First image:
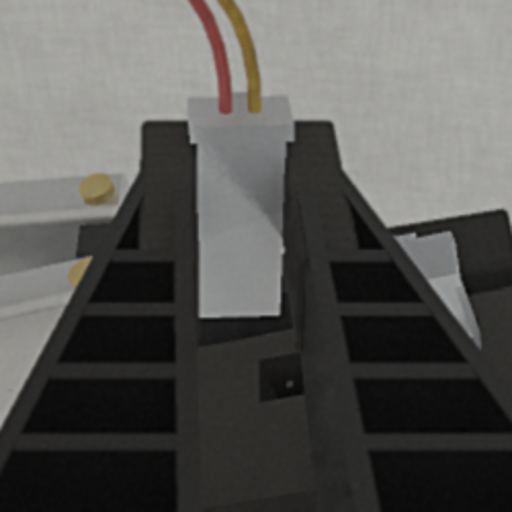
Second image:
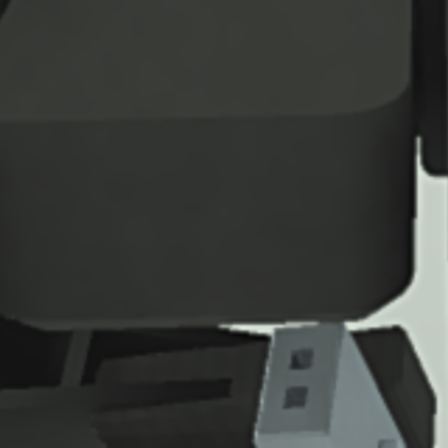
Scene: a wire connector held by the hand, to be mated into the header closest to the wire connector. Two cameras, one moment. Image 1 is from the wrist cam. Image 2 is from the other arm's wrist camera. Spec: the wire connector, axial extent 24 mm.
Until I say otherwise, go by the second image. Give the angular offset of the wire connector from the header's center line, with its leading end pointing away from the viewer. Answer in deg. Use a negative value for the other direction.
-18

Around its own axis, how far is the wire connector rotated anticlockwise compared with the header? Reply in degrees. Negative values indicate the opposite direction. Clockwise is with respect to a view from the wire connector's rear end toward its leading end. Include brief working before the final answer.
Across its leading end, its midline runs from (262, 380) to (335, 375)
Matched to the header, that would run from (262, 385) to (336, 370)
So it's rolled about 7° anticlockwise
Answer: 7

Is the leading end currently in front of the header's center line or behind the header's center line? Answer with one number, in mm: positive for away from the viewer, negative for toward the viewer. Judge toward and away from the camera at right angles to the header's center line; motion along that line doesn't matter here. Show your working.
The second image: leading end at (299, 377), header at (295, 187)
The first image: leading end at (235, 302), header at (298, 373)
Let g be the gap along the axis, d the offset away from the second image's camera, and s the offset to the right in the second image
s ≈ -0.5 mm
In the second image it looks 13.2 mm out along the axis: 0.85 g - 0.53 d = 13.2
In the first image it looks -2.8 mm across the axis (right is positive): 0.9 d + 0.44 s = -2.8
Solving: g = 13.7 mm, d = -2.9 mm
Answer: -2.9

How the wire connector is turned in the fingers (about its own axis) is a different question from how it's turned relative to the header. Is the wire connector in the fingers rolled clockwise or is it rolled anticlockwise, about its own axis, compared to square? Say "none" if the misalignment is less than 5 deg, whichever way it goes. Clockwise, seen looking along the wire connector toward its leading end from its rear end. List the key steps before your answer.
Across its leading end, its midline runs from (262, 380) to (335, 375)
Square in the fingers, that would run from (262, 382) to (335, 373)
So it's rolled about 2° anticlockwise
Answer: none
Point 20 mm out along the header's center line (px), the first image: (243, 258)
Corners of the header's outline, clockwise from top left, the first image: (258, 359), (337, 344), (340, 387), (258, 403)
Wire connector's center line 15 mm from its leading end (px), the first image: (238, 185)
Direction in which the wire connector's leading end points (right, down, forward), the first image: [0.00, 0.91, 0.41]
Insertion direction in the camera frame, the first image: [0.34, 0.76, 0.55]
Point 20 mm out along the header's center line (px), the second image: (308, 421)
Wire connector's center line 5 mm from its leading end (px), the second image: (319, 415)
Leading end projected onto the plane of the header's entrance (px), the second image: (289, 210)
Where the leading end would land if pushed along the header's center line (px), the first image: (274, 379)
